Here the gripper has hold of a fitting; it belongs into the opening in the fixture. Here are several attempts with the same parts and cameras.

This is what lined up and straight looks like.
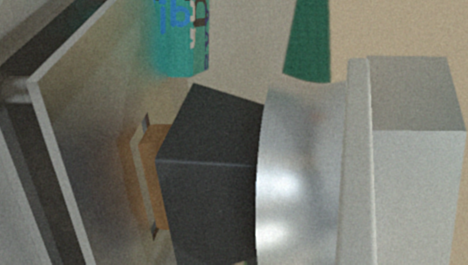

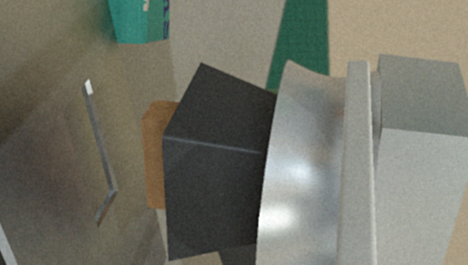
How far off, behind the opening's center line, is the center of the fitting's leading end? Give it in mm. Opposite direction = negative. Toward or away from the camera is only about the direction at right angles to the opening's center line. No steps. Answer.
14.3

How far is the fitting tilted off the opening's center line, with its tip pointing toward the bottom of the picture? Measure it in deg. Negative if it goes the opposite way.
-5

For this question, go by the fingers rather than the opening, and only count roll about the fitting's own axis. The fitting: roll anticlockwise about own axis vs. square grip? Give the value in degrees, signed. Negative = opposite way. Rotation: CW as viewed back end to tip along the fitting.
0

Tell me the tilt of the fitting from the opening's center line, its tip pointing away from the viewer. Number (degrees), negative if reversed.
-4

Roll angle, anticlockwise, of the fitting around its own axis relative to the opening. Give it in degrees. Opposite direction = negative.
0
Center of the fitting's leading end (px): [149, 154]
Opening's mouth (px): [93, 155]
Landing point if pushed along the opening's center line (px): [120, 154]
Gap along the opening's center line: 7.4 mm

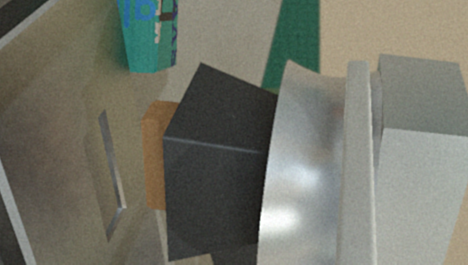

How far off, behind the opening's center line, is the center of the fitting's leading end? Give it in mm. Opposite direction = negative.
0.3

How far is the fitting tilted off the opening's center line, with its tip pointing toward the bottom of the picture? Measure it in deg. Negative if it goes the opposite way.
-4

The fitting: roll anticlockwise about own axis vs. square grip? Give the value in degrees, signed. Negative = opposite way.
0

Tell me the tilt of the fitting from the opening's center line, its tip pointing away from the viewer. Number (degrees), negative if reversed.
-3

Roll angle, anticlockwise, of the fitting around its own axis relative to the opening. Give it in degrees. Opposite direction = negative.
0
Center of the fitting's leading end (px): [149, 155]
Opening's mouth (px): [106, 177]
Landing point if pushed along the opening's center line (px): [110, 154]
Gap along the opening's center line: 9.7 mm

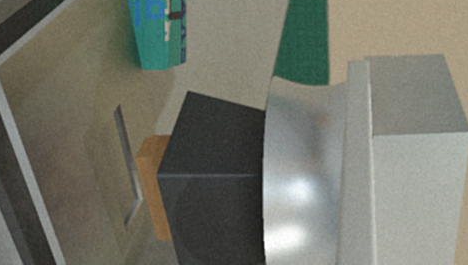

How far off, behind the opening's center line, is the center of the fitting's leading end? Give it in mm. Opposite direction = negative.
-2.1

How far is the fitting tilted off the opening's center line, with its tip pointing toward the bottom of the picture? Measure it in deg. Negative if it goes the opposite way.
3

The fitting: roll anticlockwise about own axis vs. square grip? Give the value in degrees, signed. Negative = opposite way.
2

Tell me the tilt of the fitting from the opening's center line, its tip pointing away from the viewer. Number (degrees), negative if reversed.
-2

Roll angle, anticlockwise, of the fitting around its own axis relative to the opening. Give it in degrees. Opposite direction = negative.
2
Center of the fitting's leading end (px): [150, 189]
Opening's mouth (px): [123, 169]
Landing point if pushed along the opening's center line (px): [117, 189]
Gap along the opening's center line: 8.6 mm

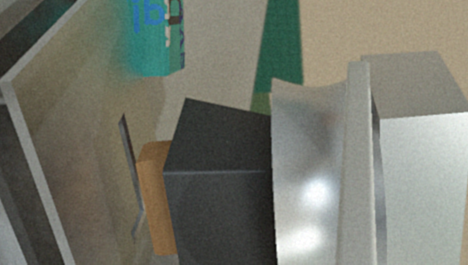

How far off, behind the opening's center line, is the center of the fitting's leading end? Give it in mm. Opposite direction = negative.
-2.4

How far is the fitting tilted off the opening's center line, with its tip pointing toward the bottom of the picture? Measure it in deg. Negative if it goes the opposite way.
3

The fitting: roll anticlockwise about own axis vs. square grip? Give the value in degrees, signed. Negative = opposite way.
-4

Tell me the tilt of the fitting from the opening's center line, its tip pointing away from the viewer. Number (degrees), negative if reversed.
-3

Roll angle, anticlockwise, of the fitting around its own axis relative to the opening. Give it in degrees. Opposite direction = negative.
-4
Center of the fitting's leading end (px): [149, 200]
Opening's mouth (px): [129, 179]
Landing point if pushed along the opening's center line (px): [124, 201]
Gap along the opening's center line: 6.1 mm

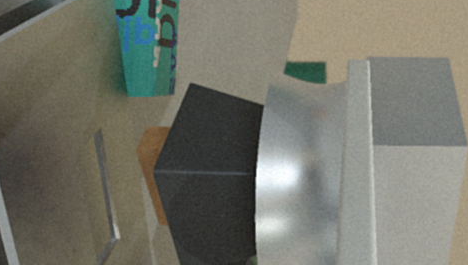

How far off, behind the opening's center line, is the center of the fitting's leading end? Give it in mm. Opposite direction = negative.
7.1

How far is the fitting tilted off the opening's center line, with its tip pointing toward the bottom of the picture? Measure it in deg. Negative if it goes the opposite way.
0

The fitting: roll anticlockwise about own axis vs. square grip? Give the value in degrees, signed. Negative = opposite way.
6

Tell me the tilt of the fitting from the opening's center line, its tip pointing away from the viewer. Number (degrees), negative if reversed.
0

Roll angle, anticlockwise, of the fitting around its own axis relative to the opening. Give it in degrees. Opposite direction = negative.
14
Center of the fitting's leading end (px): [152, 177]
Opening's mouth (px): [100, 200]
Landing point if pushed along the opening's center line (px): [115, 177]
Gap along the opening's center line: 9.6 mm

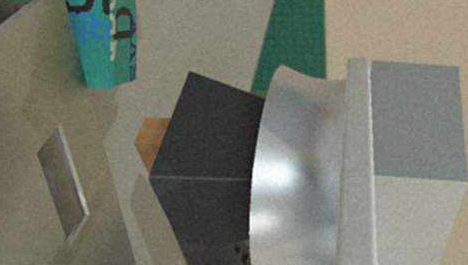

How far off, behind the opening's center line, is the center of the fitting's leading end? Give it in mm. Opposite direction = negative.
-6.5

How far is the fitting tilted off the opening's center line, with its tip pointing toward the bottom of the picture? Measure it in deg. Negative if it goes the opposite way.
-4

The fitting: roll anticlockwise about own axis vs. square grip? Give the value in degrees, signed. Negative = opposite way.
17

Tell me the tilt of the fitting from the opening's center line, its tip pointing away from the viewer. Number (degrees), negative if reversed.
0

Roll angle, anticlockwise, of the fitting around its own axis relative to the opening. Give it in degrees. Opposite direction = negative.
17
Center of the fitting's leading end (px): [153, 161]
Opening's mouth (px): [65, 186]
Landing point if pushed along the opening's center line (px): [56, 160]
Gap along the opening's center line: 25.2 mm
